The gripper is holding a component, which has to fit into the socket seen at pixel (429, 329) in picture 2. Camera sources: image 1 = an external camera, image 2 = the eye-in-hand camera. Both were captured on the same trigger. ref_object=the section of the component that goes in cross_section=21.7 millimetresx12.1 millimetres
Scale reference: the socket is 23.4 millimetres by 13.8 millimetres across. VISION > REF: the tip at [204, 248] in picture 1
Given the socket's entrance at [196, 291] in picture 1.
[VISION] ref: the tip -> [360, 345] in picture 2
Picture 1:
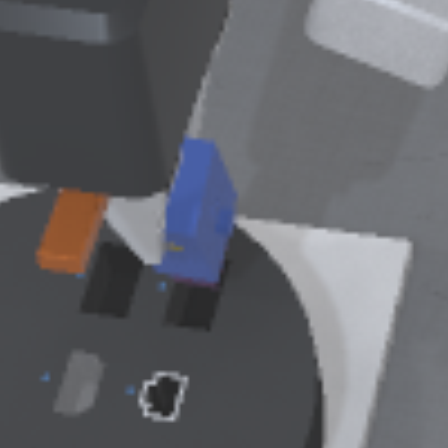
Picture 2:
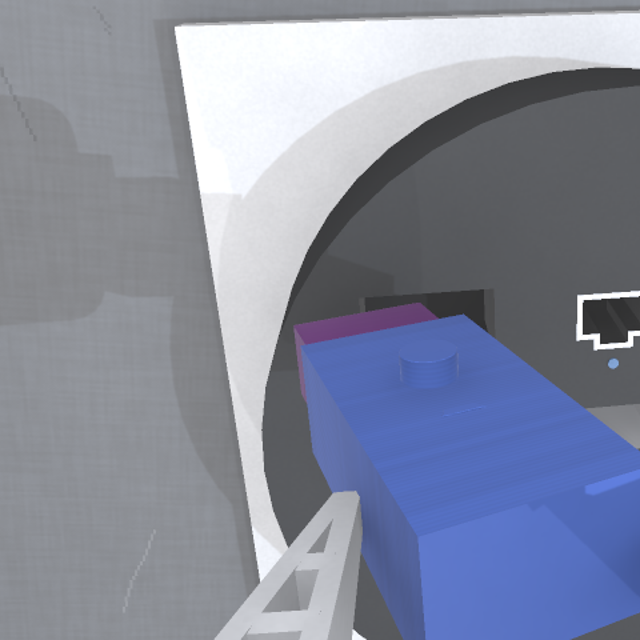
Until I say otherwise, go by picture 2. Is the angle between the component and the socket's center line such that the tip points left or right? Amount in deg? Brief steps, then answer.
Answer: Tip at [360, 345]
50 mm back along its center line: [476, 488]
If it were straight, that would be at [348, 544]
The difference has a component of 130.6 px right
At about 8.82 px/mm, that's 130.6 / 8.82 = 14.8 mm
Its tail end leans asin(14.8 / 50) = 17° that way, so its tip points left
So: Left, 17°
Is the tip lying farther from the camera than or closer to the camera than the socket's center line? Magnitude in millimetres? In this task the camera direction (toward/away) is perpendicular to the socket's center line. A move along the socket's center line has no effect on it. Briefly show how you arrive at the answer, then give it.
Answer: Picture 2: tip at [360, 345], socket at [429, 329]
Picture 1: tip at [204, 248], socket at [196, 291]
Let g be the gap along the axis, d the offset away from picture 2's camera, and s the offset to the right in picture 2
s ≈ -12.0 mm
In picture 2 it looks 1.2 mm out along the axis: 0.43 g + 0.9 d + 0.09 s = 1.2
In picture 1 it looks 5.1 mm across the axis (right is positive): -0.88 d - 0.48 s = 5.1
Solving: g = 3.7 mm, d = 0.8 mm
So: Farther, 0.8 mm
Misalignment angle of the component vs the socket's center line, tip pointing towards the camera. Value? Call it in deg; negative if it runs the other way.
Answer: -5
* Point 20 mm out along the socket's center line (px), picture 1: [186, 253]
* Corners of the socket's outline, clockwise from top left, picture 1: [183, 253], [230, 259], [210, 330], [161, 323]
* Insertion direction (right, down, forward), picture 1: [0.02, 0.56, 0.83]
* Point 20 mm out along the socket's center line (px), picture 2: [436, 385]
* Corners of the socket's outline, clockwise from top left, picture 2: [359, 298], [494, 288], [495, 358], [365, 368]
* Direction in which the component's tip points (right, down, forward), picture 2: [-0.42, -0.23, 0.88]
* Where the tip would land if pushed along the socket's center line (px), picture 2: [360, 335]
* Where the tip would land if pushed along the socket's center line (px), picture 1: [206, 255]
